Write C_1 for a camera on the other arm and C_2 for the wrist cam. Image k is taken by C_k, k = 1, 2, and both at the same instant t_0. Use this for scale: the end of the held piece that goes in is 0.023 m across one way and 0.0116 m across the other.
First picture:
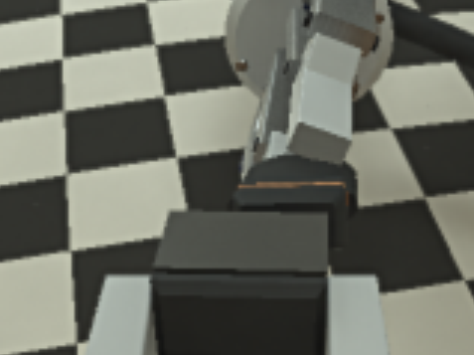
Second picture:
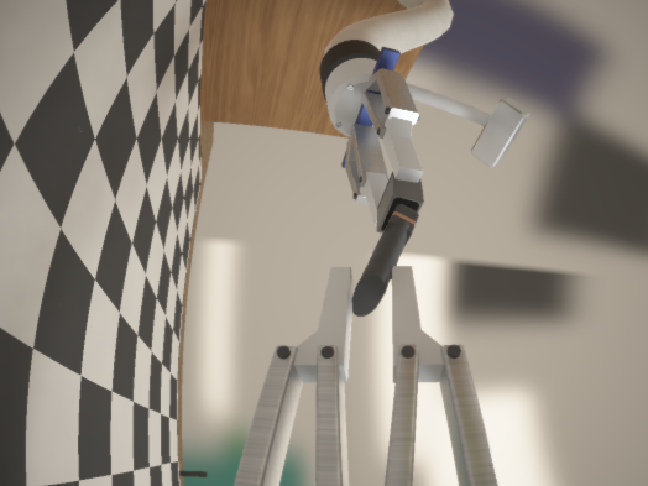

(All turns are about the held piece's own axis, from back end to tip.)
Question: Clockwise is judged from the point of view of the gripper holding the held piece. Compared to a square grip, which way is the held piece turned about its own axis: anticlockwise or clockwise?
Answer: clockwise
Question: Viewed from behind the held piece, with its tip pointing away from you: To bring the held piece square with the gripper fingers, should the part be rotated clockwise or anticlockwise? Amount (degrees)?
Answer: anticlockwise, 24°
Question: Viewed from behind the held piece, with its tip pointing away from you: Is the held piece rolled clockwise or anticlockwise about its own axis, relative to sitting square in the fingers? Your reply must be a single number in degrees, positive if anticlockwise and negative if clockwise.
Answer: -24
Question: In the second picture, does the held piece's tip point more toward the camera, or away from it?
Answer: away
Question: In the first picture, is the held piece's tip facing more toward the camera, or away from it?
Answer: toward
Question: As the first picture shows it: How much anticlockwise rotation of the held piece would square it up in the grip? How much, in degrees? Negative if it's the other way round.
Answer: -24
